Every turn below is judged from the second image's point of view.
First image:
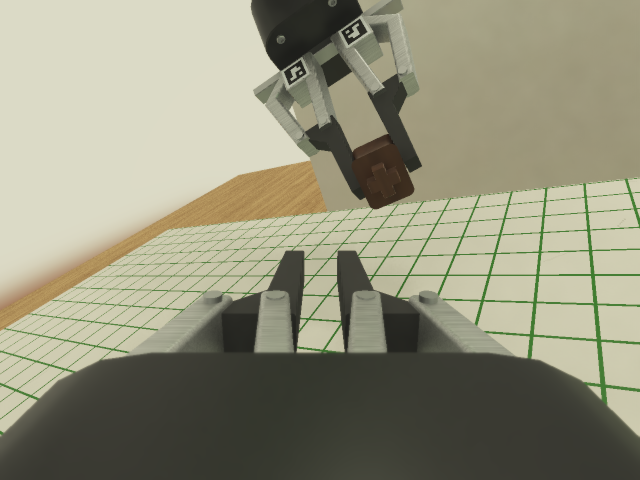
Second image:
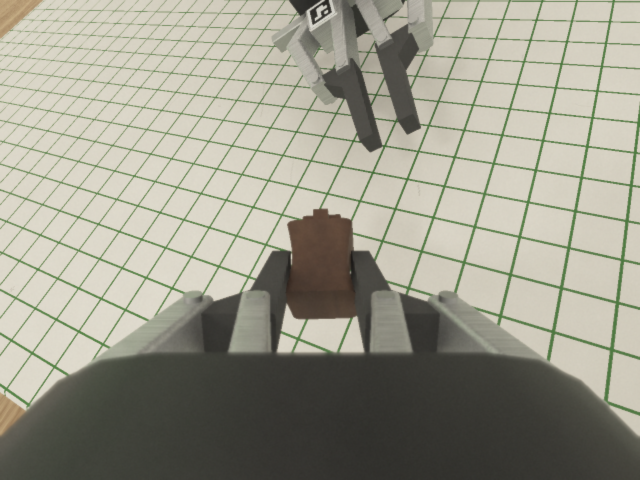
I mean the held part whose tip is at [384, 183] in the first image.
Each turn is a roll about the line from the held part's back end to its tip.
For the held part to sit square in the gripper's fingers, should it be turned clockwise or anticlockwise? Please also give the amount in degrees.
6 degrees clockwise
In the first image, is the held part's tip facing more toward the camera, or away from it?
toward
